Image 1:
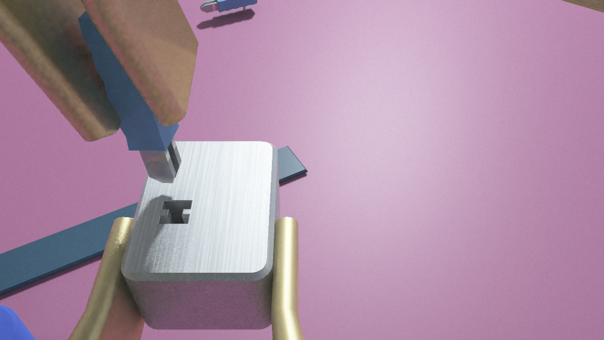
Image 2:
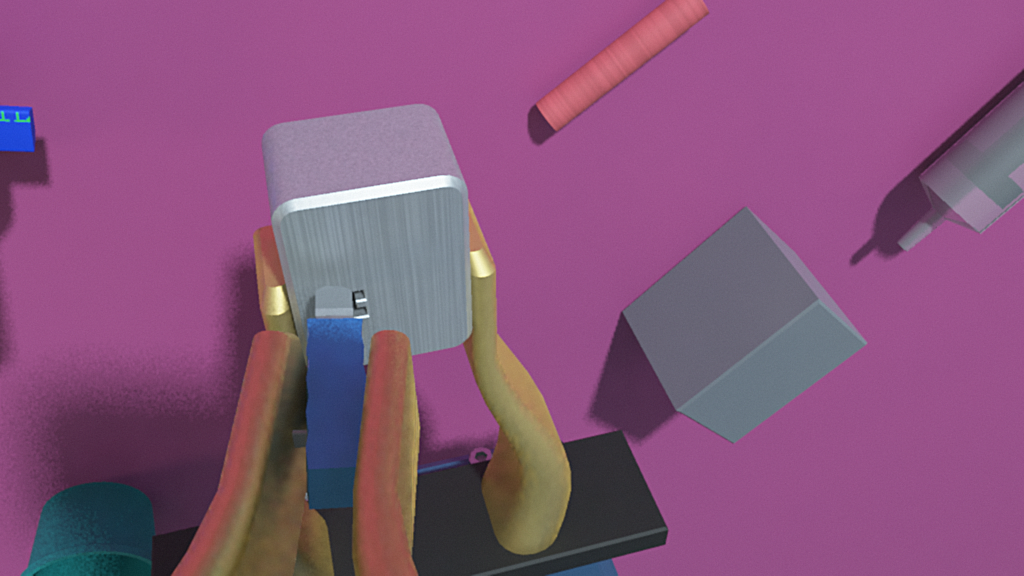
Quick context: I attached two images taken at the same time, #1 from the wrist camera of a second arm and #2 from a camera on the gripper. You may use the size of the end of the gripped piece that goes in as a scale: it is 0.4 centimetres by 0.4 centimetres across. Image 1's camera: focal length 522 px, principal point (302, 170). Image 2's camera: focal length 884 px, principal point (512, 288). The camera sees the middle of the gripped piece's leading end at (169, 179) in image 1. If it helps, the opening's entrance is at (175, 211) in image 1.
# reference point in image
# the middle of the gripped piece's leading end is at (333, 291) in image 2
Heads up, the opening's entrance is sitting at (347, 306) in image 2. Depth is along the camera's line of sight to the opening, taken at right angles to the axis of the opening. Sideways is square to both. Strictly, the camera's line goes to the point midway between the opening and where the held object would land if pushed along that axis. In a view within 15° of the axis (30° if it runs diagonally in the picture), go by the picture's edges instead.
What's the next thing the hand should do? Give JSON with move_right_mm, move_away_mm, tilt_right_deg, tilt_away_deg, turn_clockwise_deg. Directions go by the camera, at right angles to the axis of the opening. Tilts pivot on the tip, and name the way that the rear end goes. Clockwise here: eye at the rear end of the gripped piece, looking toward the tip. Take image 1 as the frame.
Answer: {"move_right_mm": -0.5, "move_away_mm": -5.1, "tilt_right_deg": 3, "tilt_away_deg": -7, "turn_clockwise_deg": -8}

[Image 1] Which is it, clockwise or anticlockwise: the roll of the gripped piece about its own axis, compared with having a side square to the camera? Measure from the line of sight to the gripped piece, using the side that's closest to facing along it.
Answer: Clockwise

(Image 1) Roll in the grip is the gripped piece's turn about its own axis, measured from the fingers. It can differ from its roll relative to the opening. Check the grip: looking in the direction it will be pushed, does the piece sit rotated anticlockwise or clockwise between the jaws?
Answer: It sits rotated clockwise between the jaws.

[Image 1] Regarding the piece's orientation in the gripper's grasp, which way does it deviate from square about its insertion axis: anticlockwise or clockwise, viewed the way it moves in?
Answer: Clockwise
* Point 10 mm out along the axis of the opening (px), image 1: (162, 168)
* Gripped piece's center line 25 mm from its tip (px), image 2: (338, 455)
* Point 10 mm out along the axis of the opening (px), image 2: (360, 367)
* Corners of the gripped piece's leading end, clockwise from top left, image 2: (325, 285), (341, 285), (340, 297), (325, 297)
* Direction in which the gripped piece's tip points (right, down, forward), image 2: [-0.17, -0.61, 0.77]
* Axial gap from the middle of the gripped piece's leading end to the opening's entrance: 2 mm
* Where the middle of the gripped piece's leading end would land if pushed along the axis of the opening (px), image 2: (330, 279)
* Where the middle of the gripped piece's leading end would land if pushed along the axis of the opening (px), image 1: (171, 188)
